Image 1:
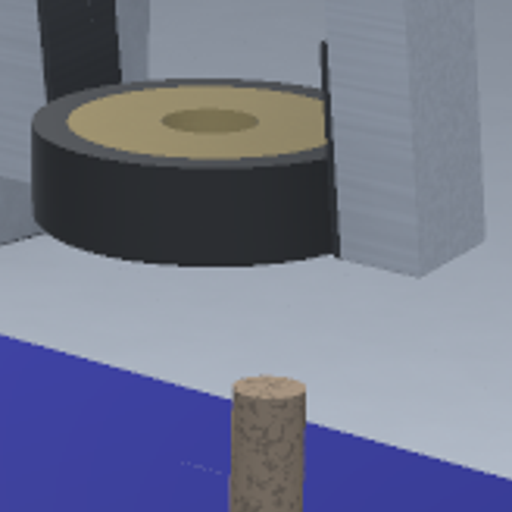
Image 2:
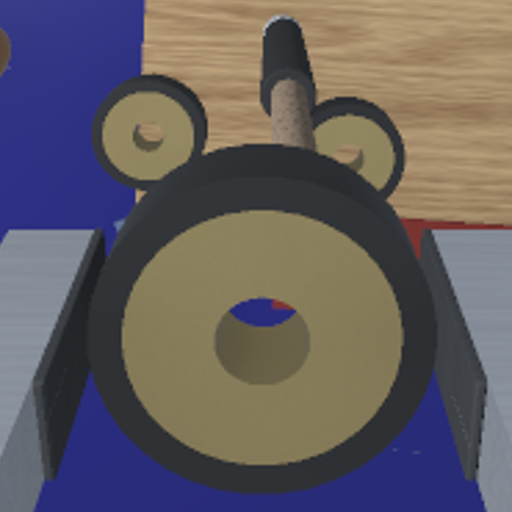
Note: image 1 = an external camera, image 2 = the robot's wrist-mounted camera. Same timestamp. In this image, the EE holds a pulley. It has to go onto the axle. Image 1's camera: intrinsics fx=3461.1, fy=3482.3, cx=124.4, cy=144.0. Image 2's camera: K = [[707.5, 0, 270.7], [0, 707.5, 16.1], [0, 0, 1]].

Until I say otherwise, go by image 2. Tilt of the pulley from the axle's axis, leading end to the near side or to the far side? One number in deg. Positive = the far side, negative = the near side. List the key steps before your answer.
Leading end at (263, 288)
10 mm back along its center line: (262, 329)
If it were straight, that would be at (262, 327)
The difference has a component of 1.7 px to the far side
At about 6.88 px/mm, that's 1.7 / 6.88 = 0.2 mm
Its tail end leans asin(0.2 / 10) = 1° that way, so its leading end points to the near side
Final answer: -1
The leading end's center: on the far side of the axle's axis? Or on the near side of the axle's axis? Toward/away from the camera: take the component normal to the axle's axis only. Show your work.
Image 2: leading end at (263, 288), axle at (297, 190)
Image 1: leading end at (209, 217), axle at (269, 387)
Let g be the gap along the axis, d the offset away from image 2's camera, and s the offset to the right in image 2
s ≈ -6.1 mm
In image 2 it looks 13.6 mm out along the axis: 0.38 g + 0.92 d + 0.06 s = 13.6
In image 1 it looks 21.5 mm out along the axis: 0.95 g - 0.24 d - 0.18 s = 21.5
Solving: g = 22.9 mm, d = 5.7 mm
Final answer: far side
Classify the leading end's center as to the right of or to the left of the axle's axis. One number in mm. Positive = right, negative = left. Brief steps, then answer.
Leading end at (263, 288), axle at (297, 190)
Gap along the axis ≈ 22.9 mm
Pushed straight on, it lands at (264, 221)
Its miss has a component of 34.0 px left
Scale that way ≈ 5.56 px/mm
Offset = 34.0 / 5.56 = 6.1 mm
Final answer: -6.1
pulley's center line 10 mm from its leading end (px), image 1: (209, 142)
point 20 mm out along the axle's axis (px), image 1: (273, 238)
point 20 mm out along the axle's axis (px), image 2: (302, 241)
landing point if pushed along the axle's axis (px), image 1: (205, 387)
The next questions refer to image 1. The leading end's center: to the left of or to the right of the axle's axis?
left
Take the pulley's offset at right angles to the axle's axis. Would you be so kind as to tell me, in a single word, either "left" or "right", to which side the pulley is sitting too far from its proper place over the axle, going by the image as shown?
left
